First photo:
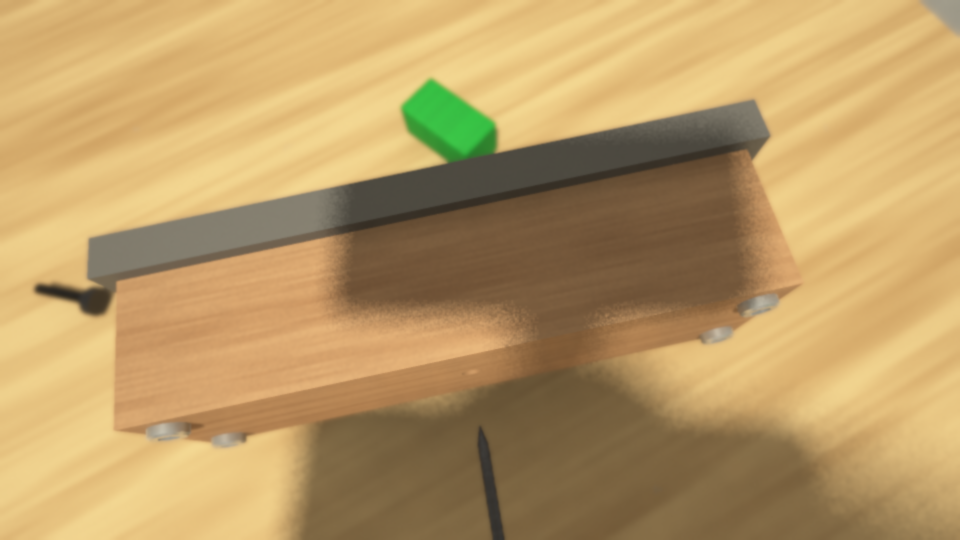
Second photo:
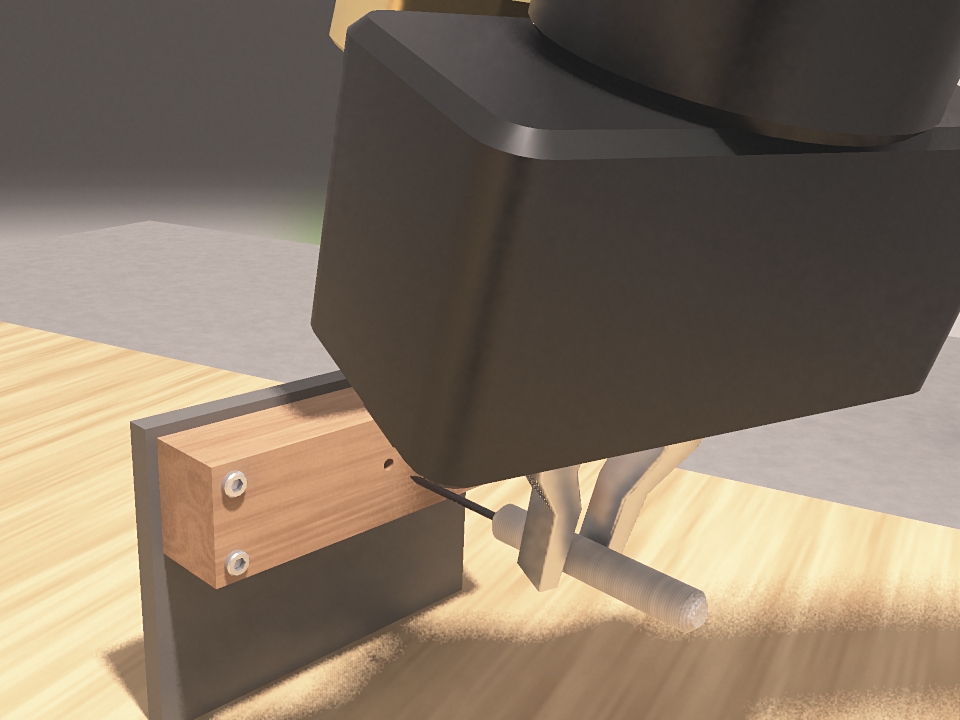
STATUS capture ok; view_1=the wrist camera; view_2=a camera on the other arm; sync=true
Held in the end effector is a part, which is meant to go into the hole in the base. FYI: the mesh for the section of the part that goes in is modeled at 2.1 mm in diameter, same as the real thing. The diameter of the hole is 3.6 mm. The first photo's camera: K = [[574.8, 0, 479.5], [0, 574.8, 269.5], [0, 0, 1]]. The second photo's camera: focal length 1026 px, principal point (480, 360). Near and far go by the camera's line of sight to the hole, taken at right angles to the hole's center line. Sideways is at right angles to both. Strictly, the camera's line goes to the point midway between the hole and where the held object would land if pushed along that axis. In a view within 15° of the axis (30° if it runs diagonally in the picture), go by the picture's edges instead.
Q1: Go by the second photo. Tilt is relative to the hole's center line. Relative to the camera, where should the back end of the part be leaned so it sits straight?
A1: Away from the camera
